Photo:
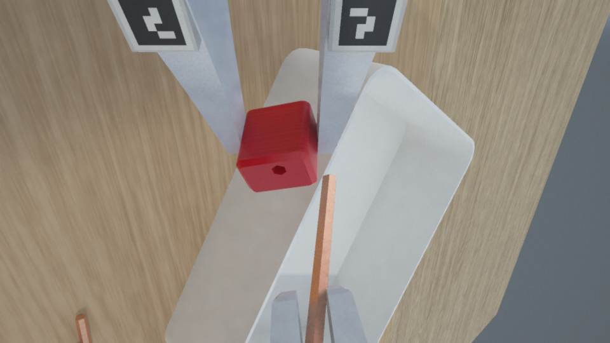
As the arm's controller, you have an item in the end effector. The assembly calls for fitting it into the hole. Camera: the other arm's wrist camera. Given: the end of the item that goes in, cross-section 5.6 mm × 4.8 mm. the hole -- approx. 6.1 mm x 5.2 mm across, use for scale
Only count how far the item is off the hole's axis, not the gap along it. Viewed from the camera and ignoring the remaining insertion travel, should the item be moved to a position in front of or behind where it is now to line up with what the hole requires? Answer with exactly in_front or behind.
behind

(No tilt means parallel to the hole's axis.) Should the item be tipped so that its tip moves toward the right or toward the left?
Its tip should move toward the left.

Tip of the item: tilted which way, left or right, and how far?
5° to the right

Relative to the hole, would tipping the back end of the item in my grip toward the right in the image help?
Yes

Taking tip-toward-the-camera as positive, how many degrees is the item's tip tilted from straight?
5 degrees

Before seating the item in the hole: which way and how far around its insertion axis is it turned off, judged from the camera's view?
clockwise 12°

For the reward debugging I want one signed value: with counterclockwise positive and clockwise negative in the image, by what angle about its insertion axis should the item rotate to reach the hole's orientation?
12°

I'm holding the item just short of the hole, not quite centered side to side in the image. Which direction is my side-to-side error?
Rightward.

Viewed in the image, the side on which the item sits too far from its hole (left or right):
Right

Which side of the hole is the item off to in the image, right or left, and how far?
Right, 19 mm
